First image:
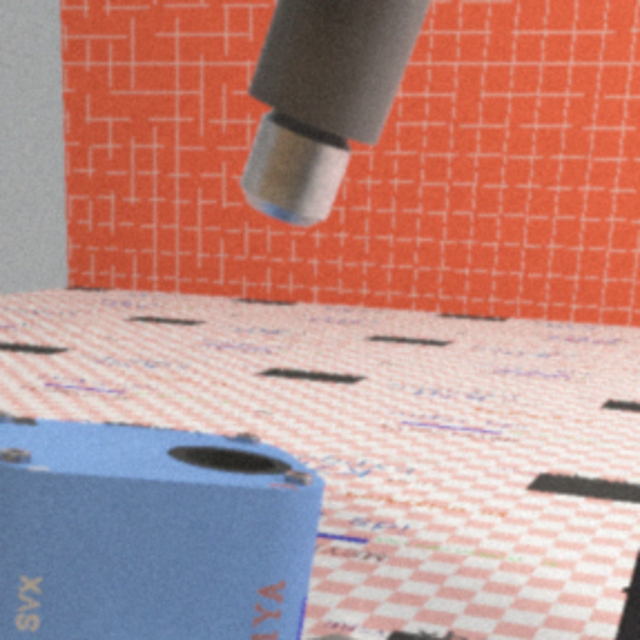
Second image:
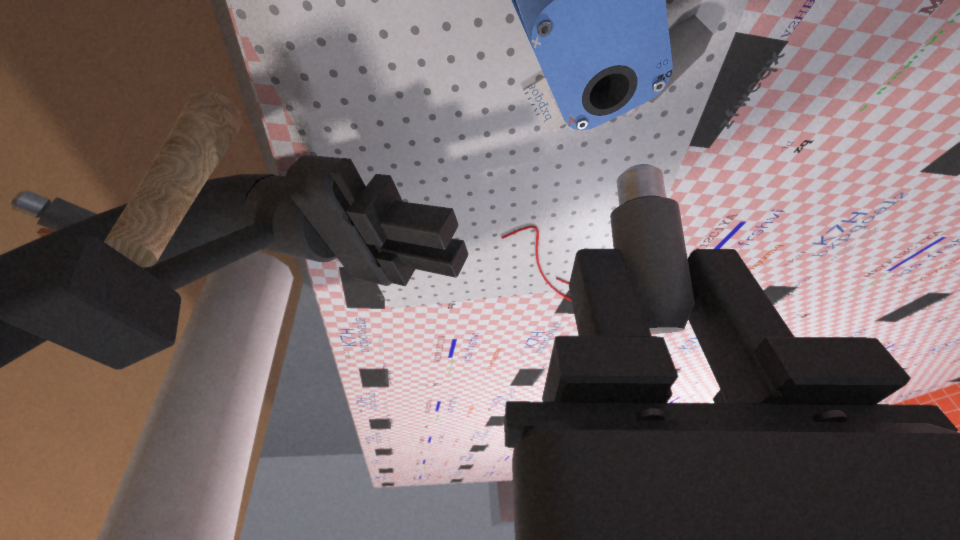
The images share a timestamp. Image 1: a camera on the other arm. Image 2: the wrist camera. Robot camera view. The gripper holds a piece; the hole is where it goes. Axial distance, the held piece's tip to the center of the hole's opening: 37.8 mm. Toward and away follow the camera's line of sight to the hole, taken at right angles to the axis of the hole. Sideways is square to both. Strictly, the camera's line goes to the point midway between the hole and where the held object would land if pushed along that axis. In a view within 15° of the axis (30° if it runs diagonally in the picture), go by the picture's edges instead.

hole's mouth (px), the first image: (230, 460)
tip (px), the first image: (279, 213)
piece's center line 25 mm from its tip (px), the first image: (341, 37)
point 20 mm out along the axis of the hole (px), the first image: (246, 332)
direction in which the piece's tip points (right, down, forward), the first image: [-0.35, 0.83, 0.45]
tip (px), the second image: (638, 172)
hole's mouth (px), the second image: (609, 92)
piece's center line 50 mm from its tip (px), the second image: (658, 328)
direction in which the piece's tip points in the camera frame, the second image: [0.01, -0.96, 0.29]
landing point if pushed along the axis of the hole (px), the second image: (603, 99)
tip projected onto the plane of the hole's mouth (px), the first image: (245, 464)
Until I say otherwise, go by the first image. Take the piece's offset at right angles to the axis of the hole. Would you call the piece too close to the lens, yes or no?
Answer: Yes
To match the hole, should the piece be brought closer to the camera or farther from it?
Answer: Farther
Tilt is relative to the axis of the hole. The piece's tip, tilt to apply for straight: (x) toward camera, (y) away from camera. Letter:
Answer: x
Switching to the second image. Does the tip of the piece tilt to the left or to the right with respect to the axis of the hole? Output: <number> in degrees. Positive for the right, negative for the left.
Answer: 14
